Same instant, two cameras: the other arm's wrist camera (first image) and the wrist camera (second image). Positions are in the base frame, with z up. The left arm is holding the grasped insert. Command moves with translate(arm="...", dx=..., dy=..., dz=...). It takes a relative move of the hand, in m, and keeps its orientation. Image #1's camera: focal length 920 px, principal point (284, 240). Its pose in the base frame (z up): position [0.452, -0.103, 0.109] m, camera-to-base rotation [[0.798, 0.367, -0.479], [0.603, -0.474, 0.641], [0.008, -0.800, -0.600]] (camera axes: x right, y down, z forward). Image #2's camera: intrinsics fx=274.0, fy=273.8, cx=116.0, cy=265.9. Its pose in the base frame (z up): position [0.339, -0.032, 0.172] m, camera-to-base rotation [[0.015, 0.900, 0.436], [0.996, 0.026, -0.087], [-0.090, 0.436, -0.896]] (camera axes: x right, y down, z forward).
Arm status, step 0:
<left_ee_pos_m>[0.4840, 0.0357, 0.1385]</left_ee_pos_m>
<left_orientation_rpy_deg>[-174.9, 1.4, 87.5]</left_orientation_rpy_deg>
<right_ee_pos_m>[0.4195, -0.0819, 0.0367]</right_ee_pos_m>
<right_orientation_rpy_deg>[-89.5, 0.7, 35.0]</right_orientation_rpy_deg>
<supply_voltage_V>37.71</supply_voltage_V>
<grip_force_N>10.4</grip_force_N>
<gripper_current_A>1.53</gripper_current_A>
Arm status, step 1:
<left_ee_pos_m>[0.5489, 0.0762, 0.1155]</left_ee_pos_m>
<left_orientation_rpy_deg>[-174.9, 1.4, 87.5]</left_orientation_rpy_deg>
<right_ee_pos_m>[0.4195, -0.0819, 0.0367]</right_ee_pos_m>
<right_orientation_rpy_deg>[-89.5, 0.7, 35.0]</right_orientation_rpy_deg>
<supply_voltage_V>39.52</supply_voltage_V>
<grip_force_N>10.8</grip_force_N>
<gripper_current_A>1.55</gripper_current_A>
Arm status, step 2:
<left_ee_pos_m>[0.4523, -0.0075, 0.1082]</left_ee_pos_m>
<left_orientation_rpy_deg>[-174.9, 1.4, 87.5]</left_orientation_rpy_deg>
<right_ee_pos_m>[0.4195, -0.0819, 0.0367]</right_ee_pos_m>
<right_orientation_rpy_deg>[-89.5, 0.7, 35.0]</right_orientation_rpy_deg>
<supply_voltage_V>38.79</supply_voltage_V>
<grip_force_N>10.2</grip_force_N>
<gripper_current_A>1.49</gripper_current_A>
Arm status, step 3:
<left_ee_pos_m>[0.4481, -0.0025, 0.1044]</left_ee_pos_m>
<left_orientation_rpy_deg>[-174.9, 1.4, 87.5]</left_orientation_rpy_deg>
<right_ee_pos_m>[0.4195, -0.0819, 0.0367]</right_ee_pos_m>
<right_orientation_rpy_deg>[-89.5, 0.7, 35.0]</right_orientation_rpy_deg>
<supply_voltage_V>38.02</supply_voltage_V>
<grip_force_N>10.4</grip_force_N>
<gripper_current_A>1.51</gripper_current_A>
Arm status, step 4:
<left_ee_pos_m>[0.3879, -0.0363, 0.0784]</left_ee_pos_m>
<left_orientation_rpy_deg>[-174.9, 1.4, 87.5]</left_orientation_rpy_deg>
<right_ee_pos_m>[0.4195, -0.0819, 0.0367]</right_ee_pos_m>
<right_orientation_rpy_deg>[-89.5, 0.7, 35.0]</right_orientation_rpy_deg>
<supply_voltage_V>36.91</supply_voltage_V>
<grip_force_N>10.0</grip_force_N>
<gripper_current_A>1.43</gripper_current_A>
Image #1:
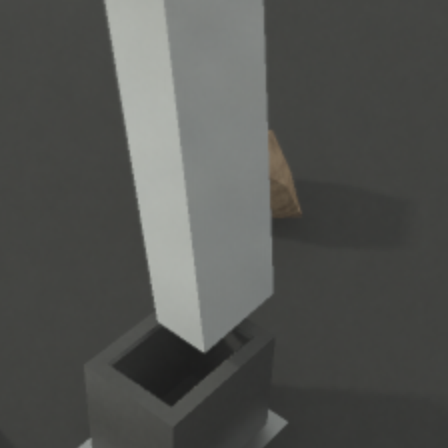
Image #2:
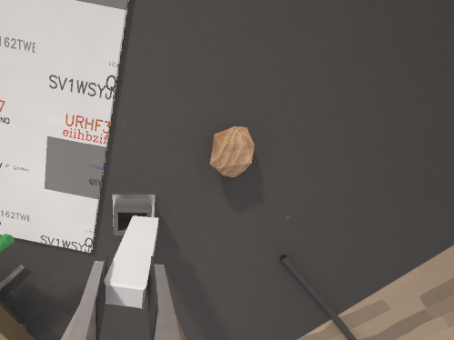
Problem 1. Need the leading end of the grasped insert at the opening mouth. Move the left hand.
translate(arm="left", dx=-0.0002, dy=-0.0072, dz=-0.0022)

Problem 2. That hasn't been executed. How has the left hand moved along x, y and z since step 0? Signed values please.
[-0.0961, -0.0720, -0.0601]

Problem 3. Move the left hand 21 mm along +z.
translate(arm="left", dx=0.0000, dy=0.0000, dz=0.0210)

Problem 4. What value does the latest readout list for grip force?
10.0 N
